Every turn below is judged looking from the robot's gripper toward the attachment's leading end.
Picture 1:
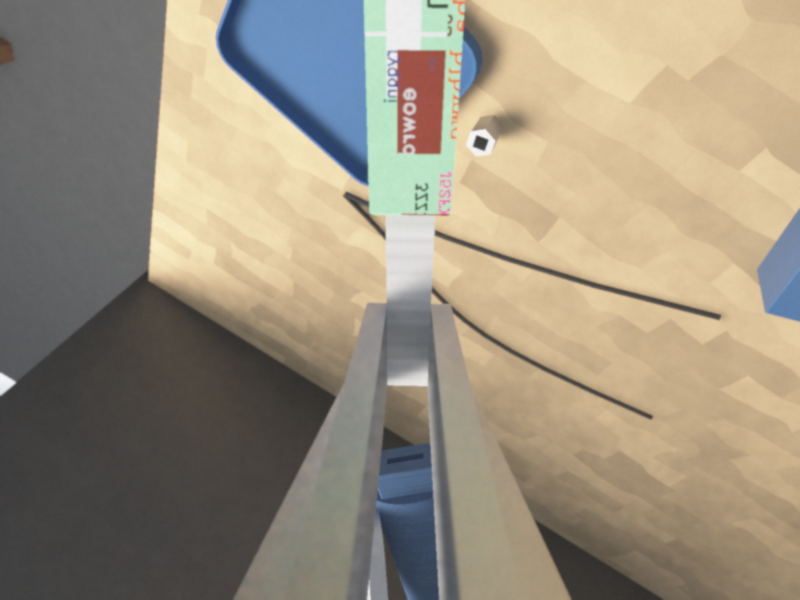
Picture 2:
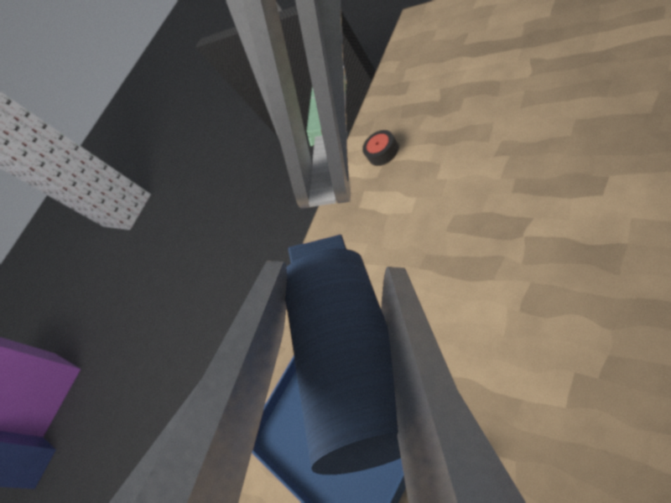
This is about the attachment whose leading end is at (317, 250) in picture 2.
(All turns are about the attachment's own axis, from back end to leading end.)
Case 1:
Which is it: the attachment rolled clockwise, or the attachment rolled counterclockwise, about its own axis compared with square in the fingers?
counterclockwise

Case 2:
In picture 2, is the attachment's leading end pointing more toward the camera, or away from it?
away

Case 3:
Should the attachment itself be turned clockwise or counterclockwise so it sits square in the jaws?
clockwise
